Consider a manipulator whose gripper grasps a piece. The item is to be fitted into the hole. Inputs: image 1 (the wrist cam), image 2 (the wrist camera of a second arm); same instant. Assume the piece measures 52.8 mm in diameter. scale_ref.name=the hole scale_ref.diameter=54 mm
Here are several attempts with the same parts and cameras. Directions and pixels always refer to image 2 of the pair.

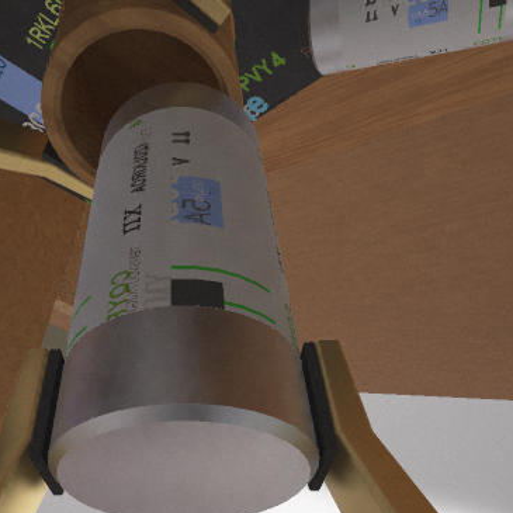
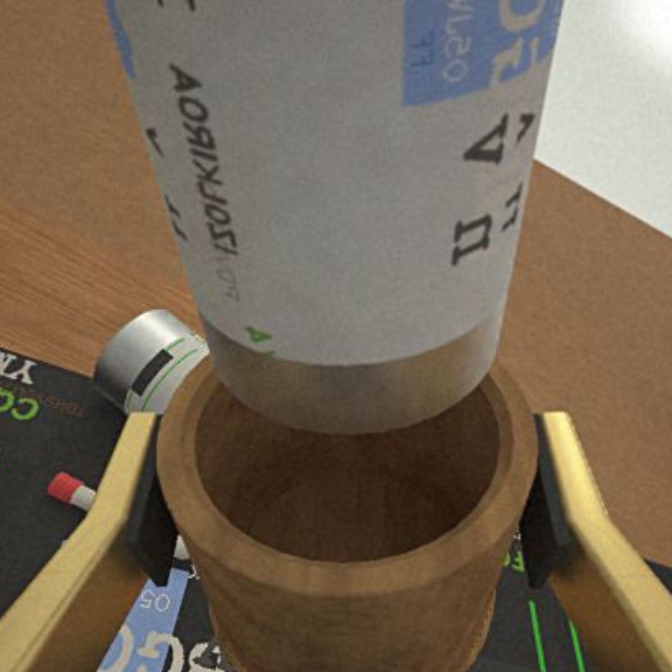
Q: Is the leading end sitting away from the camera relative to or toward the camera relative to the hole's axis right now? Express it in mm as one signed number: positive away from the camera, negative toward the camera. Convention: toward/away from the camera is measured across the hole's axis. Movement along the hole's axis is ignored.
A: 15.7

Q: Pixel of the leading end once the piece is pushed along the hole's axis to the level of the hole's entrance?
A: (353, 358)

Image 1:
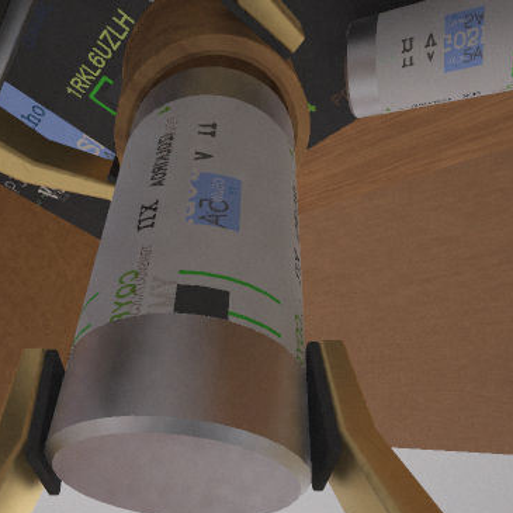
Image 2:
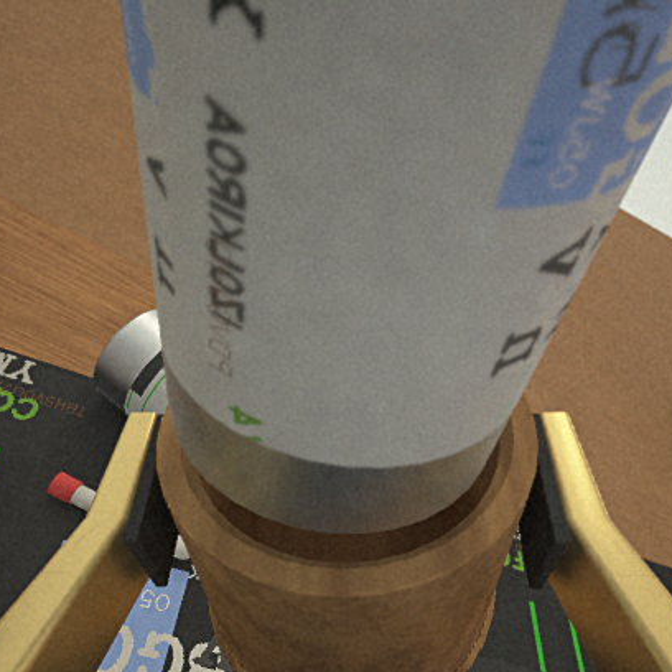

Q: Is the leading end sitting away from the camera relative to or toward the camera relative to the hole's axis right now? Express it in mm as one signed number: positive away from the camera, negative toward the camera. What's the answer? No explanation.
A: -1.7

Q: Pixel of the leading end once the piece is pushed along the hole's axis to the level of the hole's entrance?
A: (335, 425)

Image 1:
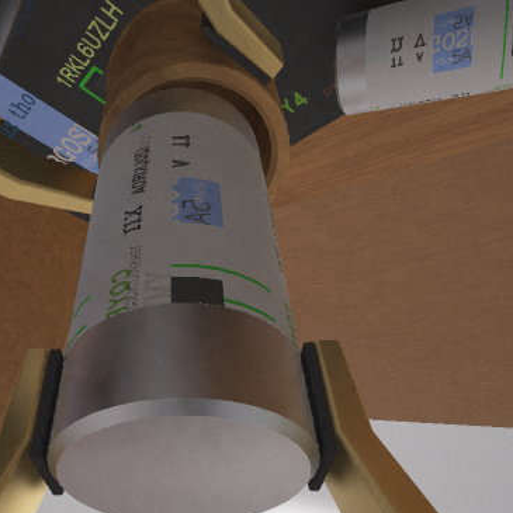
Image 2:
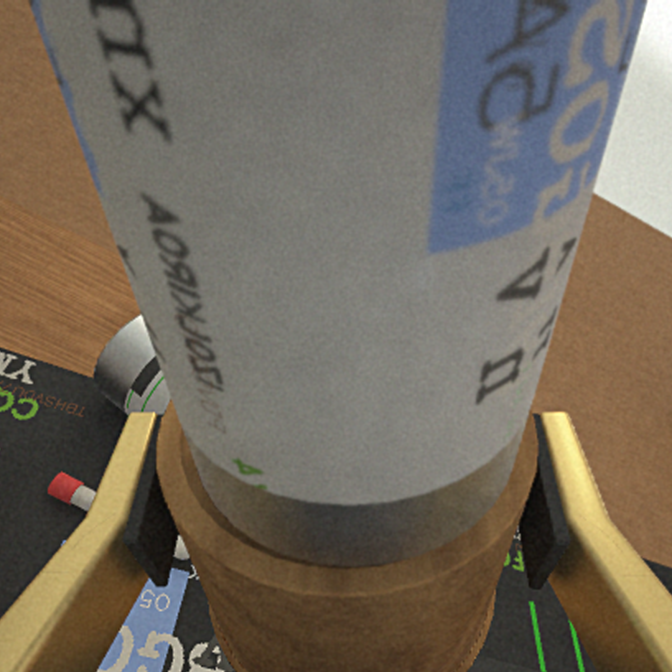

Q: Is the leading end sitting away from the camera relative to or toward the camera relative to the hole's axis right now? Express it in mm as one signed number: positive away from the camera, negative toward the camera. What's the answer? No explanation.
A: -4.3

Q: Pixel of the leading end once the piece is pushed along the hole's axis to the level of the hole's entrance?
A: (355, 435)

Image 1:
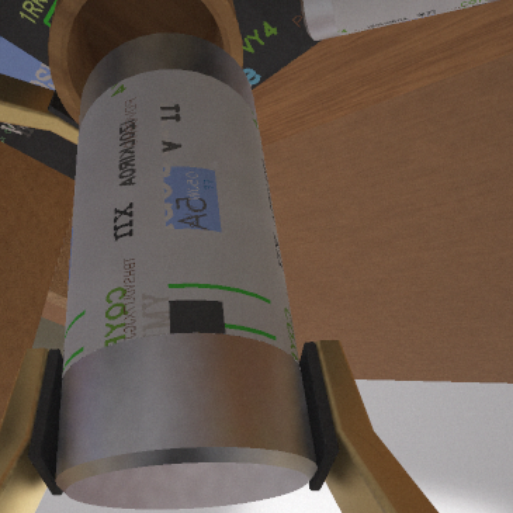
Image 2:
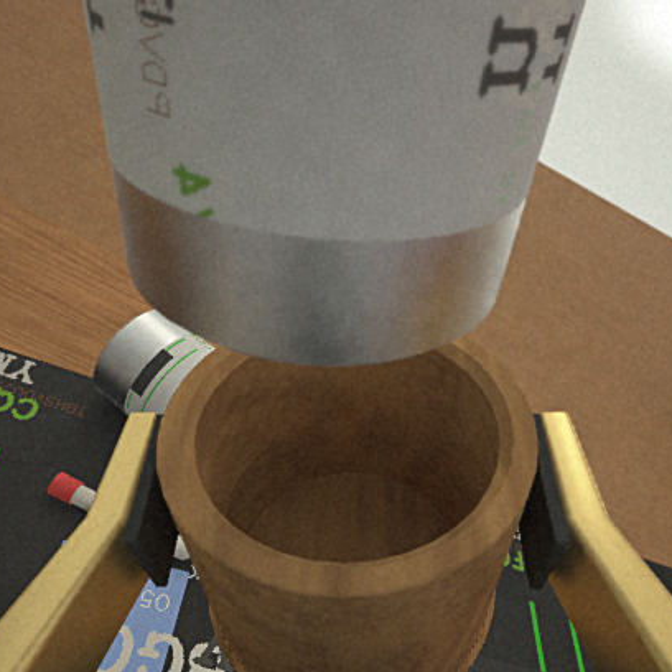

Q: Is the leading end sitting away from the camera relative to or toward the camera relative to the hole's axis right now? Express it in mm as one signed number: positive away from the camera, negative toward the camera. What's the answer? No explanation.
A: 5.4

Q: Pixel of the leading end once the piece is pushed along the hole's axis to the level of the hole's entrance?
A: (326, 396)

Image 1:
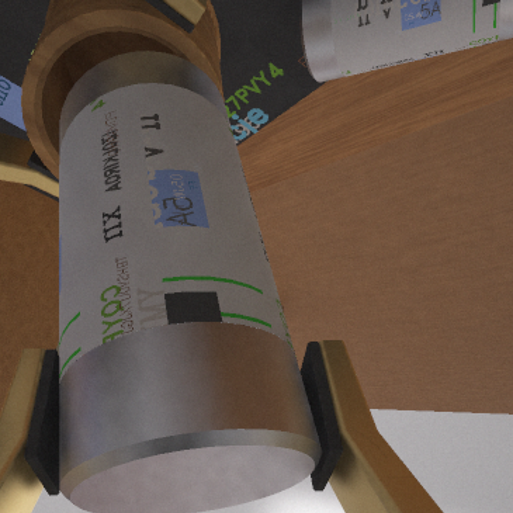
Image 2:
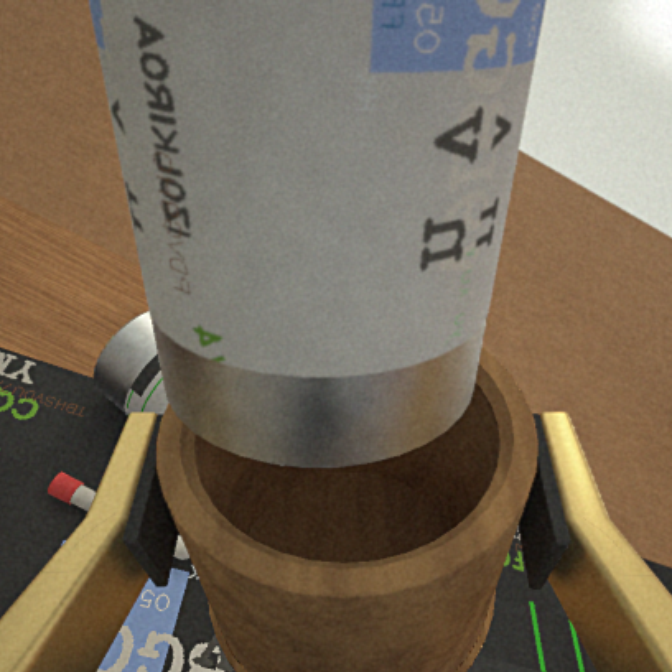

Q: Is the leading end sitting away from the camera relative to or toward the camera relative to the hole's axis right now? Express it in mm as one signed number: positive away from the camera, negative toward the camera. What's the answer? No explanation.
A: 5.5

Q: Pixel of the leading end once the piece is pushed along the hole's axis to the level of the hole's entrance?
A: (322, 396)

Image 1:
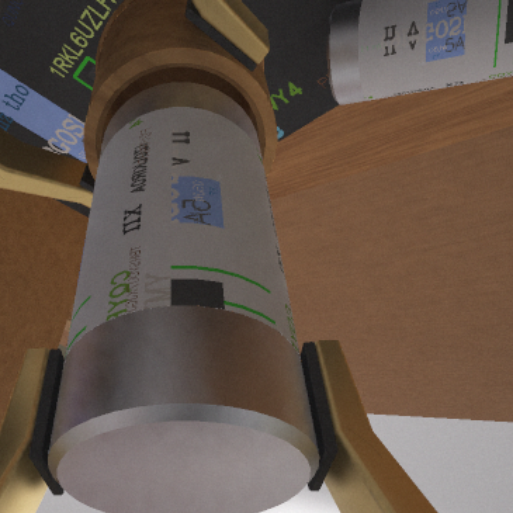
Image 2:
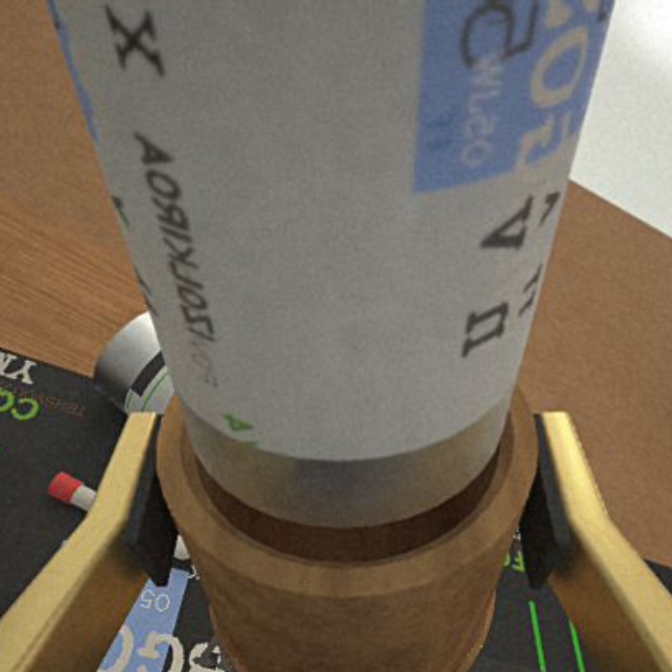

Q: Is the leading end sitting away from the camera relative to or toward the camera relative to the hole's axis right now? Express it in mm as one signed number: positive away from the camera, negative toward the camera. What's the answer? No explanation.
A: 0.0

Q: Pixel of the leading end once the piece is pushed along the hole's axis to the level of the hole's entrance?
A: (346, 417)
